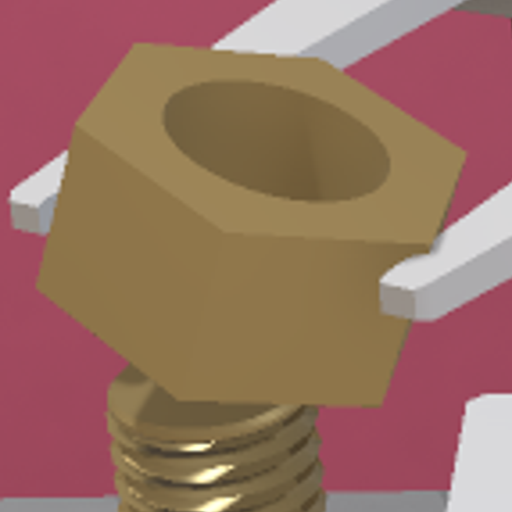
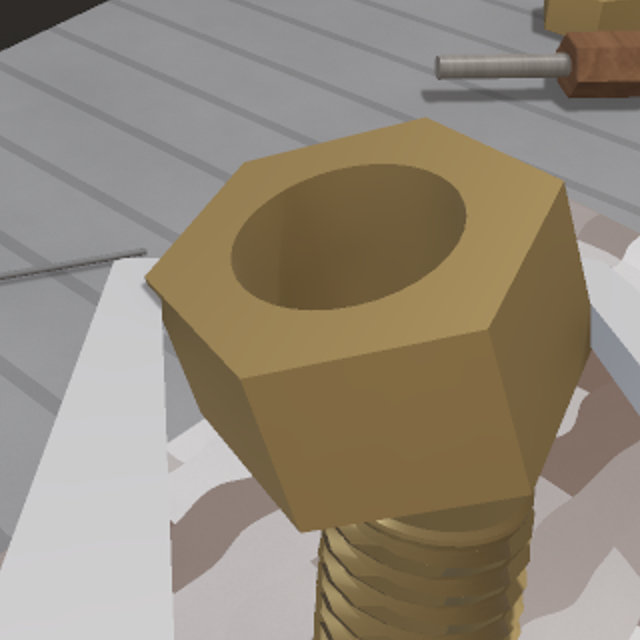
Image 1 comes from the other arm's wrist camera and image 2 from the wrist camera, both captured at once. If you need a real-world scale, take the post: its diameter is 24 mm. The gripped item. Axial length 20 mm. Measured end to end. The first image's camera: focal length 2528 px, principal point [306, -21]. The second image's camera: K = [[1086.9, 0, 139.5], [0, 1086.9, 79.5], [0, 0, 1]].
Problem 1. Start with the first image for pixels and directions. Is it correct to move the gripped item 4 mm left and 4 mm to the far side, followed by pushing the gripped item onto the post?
Not yet. Swing the gripped item's back end 19° left and 8° to the far side, pivoting on its leading end. Then make that move, and push it straight on.
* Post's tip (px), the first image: [208, 380]
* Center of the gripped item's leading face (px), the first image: [232, 299]
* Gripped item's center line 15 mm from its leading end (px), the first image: [264, 182]
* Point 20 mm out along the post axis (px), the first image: [190, 216]
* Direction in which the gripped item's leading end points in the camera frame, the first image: [-0.24, 0.88, 0.40]
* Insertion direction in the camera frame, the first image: [0.09, 0.95, 0.31]
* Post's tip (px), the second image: [429, 465]
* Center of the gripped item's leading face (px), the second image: [391, 378]
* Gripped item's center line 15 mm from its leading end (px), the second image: [357, 272]
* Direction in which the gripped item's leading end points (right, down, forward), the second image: [0.33, 0.86, 0.39]
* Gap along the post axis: 11 mm
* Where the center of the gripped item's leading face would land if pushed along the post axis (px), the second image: [384, 462]
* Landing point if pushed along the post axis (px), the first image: [242, 391]
